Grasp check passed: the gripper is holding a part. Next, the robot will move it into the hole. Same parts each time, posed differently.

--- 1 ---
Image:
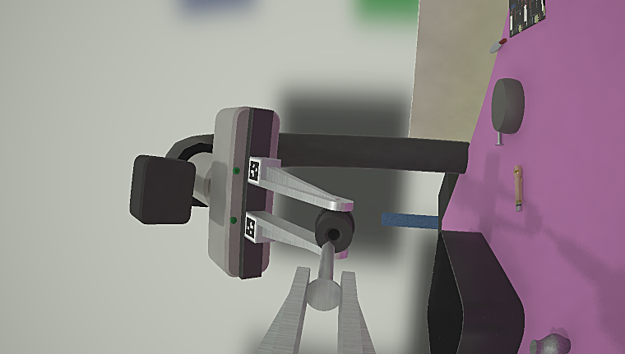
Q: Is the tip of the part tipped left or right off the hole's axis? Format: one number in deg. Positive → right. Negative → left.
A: 0

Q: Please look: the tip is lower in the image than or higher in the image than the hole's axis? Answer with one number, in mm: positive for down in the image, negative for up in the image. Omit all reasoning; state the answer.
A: 1.1

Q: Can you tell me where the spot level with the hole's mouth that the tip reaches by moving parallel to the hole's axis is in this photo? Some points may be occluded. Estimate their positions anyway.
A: (329, 237)

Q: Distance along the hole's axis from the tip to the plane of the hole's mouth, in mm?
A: Can't tell exactly from nearly end-on: roughly 0 to 10 mm. A side view would settle it.

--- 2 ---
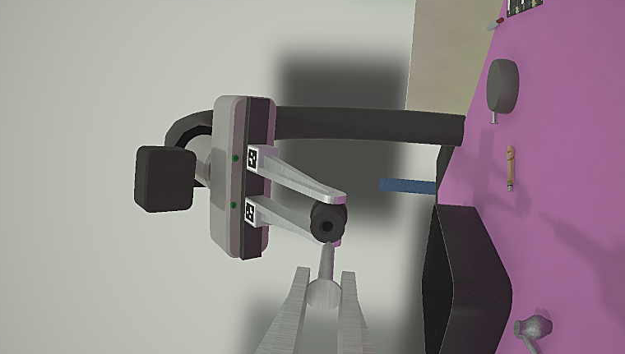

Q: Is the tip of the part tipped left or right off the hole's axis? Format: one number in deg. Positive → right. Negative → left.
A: 0

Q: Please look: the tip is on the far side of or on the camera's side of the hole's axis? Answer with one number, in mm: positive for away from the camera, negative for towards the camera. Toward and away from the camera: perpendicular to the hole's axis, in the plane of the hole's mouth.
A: -0.6

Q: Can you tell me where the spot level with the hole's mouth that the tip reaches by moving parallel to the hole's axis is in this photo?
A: (330, 226)

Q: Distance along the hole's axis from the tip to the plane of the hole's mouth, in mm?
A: 20.1 mm

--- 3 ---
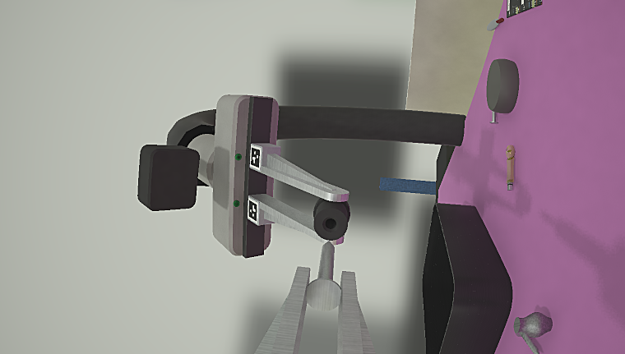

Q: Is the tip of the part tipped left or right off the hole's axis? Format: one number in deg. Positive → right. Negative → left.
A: 0

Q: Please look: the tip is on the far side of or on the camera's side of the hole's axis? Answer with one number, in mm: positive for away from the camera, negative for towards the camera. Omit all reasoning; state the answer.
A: 0.0

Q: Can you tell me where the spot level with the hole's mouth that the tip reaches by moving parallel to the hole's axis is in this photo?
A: (330, 224)

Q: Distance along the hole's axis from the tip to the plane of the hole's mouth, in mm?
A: 23.0 mm

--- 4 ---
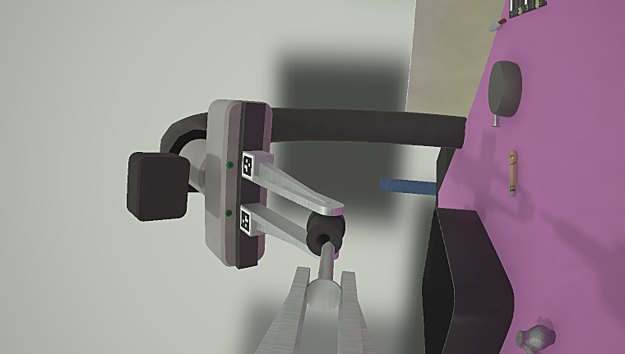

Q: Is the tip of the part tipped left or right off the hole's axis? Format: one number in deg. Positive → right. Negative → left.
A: 0

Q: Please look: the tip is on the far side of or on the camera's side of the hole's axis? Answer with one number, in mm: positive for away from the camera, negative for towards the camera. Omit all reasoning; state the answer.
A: -4.1

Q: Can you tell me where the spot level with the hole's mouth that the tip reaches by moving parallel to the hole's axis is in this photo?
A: (329, 232)

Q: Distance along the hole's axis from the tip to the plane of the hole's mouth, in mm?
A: 11.2 mm

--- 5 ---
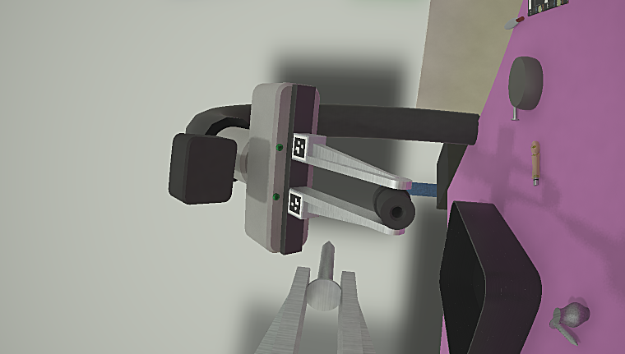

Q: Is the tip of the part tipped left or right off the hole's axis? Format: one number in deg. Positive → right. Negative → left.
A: 1

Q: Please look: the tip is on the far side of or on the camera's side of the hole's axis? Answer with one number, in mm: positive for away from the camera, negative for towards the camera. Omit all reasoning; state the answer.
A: 0.5

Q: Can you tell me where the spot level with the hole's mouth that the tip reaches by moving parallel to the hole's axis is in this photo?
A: (329, 229)

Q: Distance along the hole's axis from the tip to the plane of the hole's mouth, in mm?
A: 16.0 mm

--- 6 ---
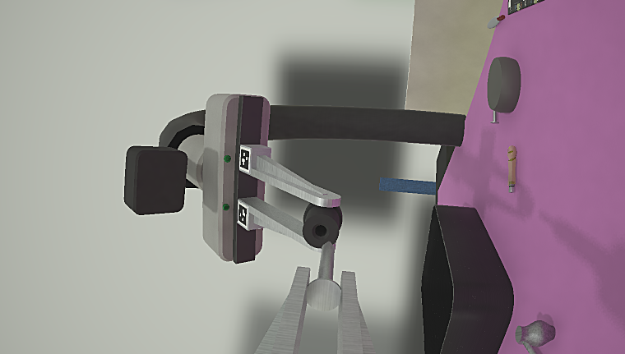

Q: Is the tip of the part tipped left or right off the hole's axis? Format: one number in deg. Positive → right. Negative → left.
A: 0

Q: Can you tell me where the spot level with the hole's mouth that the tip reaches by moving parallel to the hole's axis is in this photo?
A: (329, 232)

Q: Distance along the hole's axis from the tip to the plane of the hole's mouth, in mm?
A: 11.2 mm

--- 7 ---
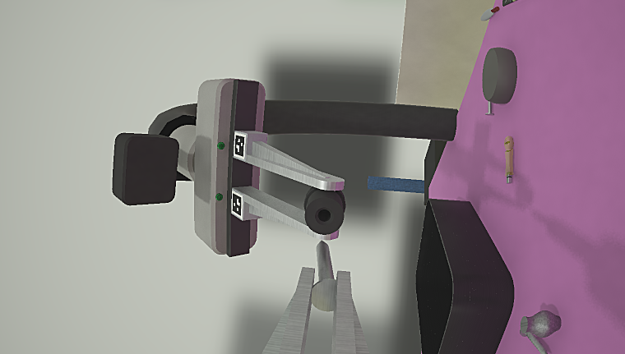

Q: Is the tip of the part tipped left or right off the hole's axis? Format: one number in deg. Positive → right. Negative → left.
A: -4

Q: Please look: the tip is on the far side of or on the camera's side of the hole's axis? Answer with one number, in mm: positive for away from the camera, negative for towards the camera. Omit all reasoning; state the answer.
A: 10.0

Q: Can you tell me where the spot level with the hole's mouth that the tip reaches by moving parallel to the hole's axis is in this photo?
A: (321, 238)

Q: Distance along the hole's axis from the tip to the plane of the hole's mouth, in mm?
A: 3.5 mm

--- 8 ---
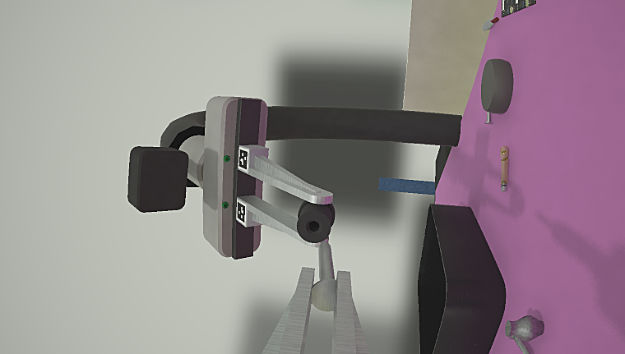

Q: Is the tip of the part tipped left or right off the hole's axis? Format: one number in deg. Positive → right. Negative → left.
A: -5

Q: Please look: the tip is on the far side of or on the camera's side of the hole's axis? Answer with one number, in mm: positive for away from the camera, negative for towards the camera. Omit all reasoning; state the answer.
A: -2.4

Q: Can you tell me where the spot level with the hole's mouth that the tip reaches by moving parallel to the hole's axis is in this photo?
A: (326, 224)

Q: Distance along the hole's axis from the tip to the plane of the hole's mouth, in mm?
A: 21.7 mm
